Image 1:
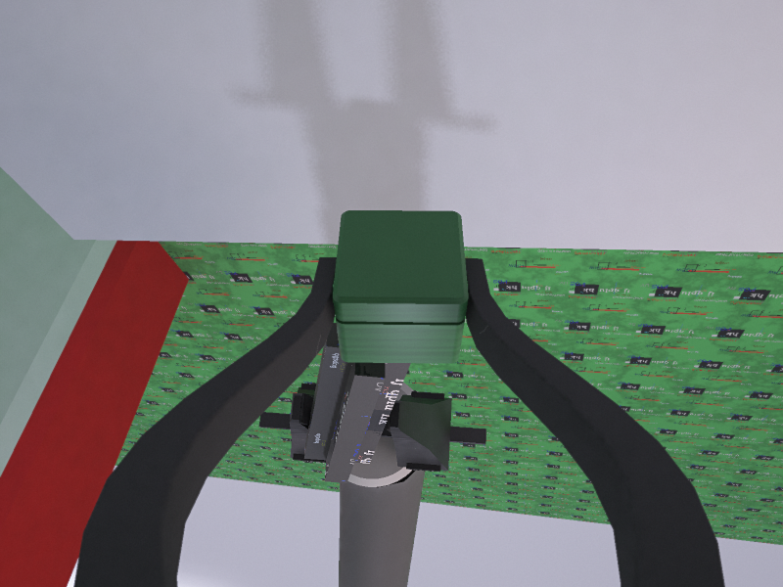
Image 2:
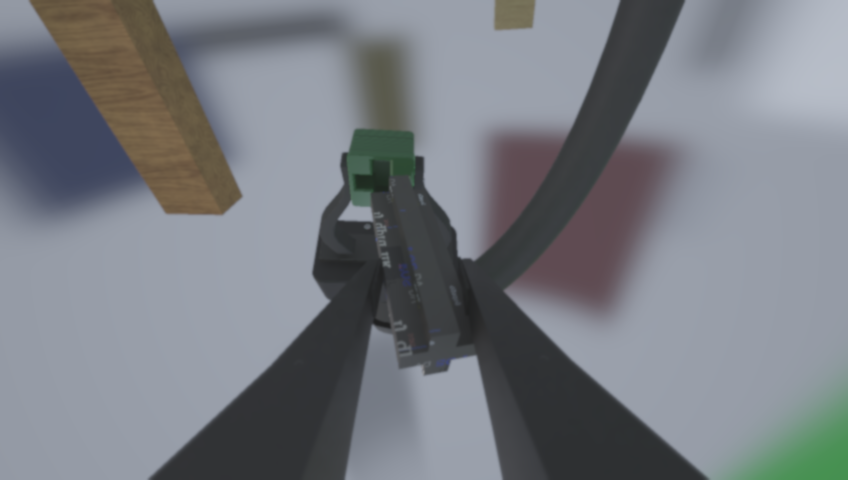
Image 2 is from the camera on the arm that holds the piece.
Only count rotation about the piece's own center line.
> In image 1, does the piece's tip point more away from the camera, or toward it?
toward
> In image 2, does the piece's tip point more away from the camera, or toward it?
away
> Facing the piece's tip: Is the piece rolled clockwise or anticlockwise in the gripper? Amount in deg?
anticlockwise, 5°
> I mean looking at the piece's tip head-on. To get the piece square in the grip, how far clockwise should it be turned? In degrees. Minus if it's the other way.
5
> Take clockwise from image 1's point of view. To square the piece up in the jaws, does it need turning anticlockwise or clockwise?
clockwise
